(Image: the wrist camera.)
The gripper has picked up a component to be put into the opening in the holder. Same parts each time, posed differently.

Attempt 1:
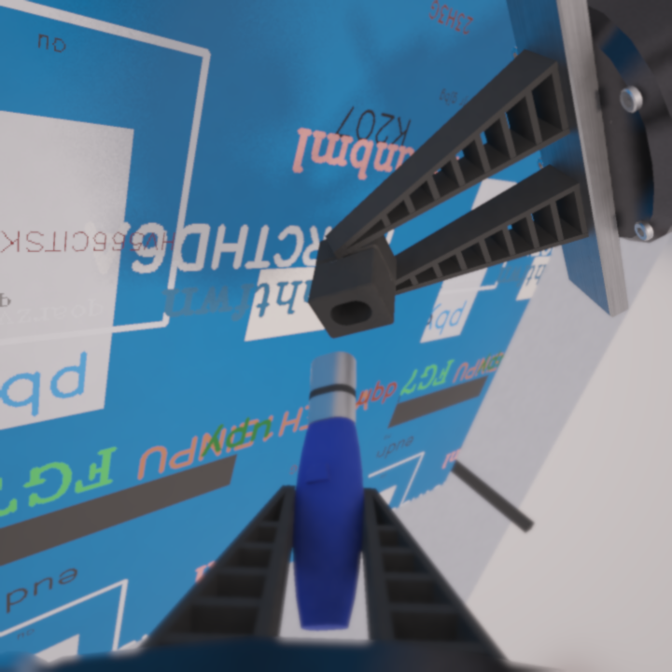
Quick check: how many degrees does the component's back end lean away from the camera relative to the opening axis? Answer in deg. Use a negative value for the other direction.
6.4
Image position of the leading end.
(333, 361)
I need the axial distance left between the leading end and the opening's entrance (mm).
19.1 mm

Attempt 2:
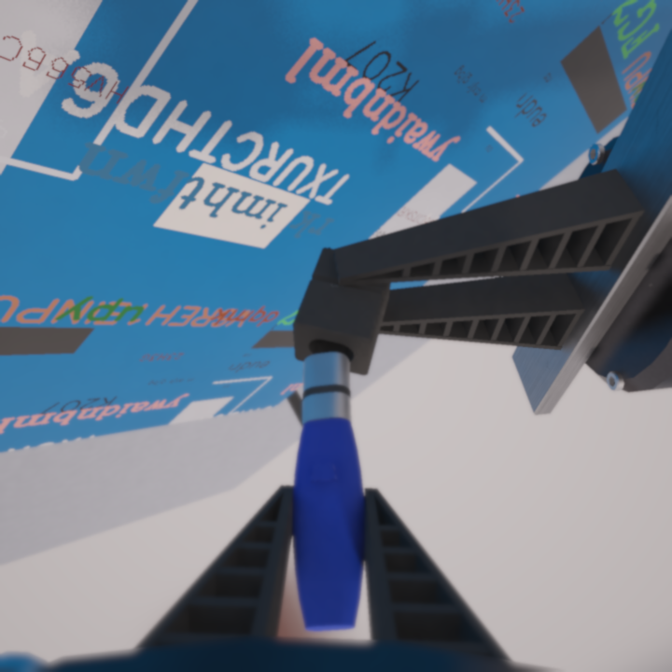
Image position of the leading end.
(326, 361)
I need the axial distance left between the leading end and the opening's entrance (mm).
4.2 mm
